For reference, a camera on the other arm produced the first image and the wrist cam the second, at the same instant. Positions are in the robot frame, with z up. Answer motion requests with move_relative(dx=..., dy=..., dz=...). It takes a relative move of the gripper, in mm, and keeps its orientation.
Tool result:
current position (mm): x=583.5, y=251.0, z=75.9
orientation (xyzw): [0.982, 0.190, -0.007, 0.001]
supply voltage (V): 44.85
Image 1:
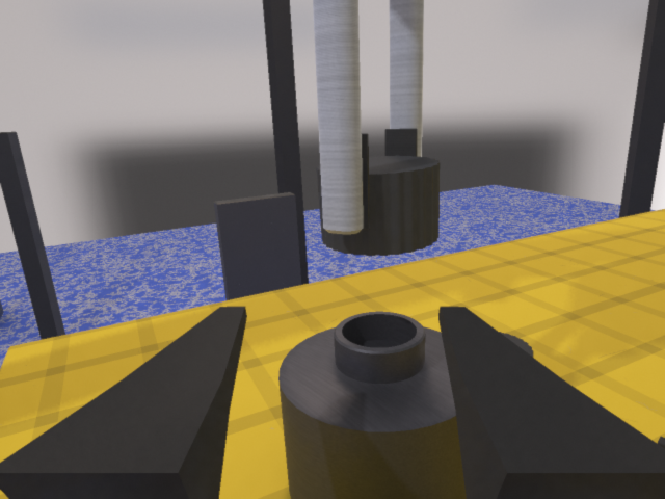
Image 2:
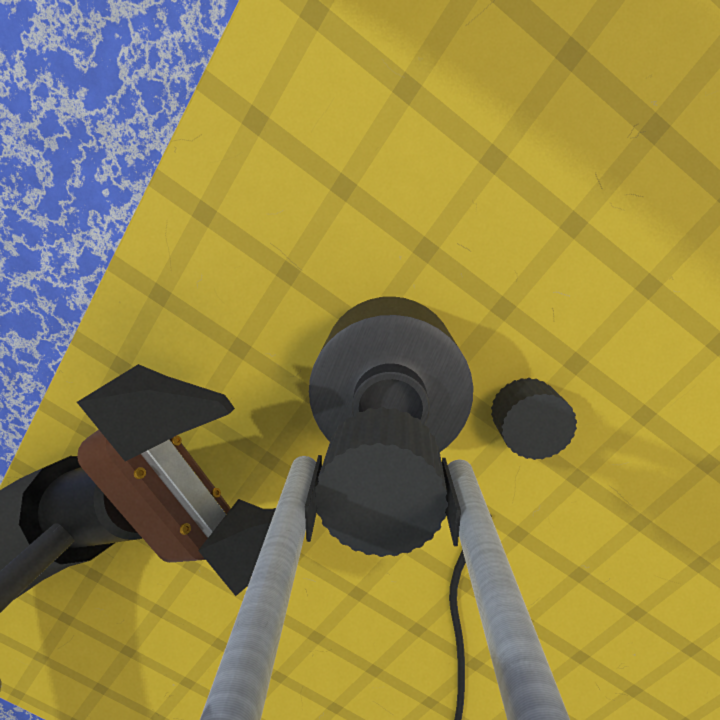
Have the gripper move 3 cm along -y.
move_relative(dx=0.0, dy=-30.0, dz=0.0)
